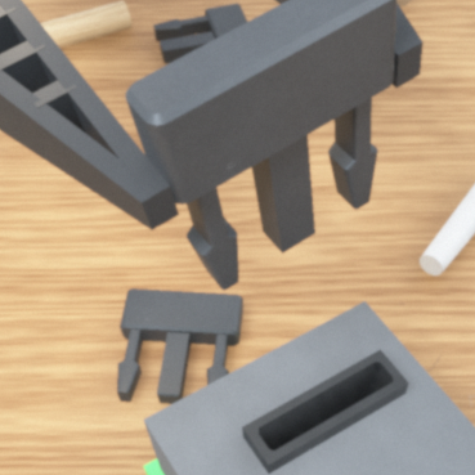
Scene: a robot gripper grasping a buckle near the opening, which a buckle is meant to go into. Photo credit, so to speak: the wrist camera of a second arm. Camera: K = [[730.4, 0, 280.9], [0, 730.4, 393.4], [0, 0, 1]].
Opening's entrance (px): [327, 404]
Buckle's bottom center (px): [289, 234]
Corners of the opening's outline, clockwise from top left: [255, 429], [378, 359], [395, 380], [271, 452]
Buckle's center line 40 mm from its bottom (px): [265, 51]
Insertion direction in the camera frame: [0.00, 0.50, 0.87]
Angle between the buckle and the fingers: 90°
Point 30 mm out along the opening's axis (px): [334, 339]
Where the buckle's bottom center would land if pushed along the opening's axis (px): [286, 393]
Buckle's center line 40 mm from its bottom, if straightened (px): [292, 40]
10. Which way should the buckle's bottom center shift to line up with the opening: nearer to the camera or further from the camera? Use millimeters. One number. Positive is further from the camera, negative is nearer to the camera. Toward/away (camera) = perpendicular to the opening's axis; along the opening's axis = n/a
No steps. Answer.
-2.4
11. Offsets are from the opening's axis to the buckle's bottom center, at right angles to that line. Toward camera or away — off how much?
2.4 mm away from the camera.
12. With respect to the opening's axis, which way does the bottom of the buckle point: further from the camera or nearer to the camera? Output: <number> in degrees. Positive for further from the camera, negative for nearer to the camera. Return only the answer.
3
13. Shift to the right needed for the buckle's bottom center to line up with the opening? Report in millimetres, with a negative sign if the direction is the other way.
10.7
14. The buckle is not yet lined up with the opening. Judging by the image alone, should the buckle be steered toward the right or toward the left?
Toward the right
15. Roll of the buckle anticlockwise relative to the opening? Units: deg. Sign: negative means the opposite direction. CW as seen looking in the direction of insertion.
2
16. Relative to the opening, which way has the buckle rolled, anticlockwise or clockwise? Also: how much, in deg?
Anticlockwise, 2°
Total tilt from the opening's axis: 6°
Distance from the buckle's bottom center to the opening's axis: 10.9 mm
